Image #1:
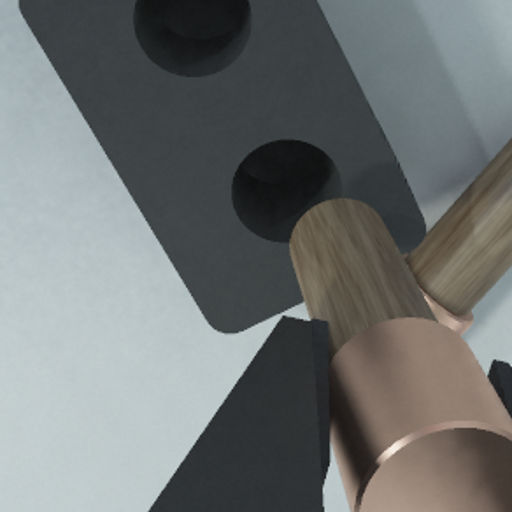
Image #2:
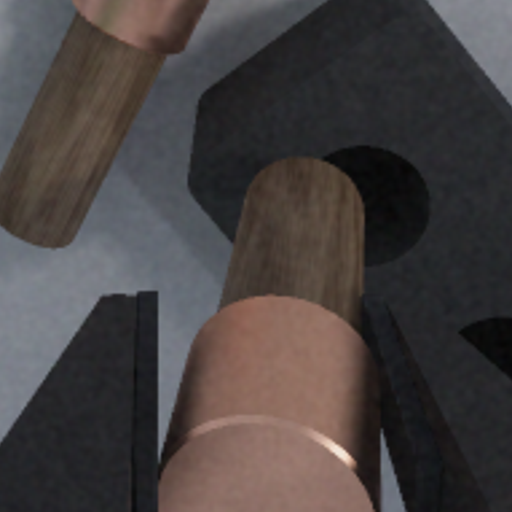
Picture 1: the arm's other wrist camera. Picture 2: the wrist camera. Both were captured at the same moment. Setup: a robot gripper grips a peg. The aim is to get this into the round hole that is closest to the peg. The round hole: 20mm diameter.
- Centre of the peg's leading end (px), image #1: (338, 243)
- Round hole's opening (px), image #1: (287, 191)
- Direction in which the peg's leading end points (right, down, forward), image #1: [-0.14, -0.29, 0.95]
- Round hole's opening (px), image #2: (363, 207)
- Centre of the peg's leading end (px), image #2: (303, 212)
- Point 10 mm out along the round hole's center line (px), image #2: (369, 239)
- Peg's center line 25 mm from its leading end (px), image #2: (291, 305)
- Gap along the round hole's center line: 0.0098 m
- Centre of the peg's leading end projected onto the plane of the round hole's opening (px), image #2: (300, 182)
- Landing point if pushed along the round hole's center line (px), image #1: (333, 219)
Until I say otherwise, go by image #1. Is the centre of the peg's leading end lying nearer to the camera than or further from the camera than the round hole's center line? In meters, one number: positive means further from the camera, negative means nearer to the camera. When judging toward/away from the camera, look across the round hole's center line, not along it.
+0.0069
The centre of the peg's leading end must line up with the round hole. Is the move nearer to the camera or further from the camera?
Nearer
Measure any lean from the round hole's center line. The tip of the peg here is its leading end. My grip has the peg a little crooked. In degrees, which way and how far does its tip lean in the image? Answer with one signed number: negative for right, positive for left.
5.1°
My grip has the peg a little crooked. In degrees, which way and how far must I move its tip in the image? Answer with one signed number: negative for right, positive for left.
-5.1°
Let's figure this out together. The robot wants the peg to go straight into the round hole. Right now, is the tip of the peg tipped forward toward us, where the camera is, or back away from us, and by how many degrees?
Forward toward us, 2.1 degrees.
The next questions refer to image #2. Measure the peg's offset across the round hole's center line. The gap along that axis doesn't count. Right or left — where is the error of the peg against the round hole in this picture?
Left
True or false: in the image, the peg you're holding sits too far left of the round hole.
True
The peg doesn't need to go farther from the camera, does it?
Yes, it does.
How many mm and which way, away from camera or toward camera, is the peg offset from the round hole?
5.1 mm toward the camera.
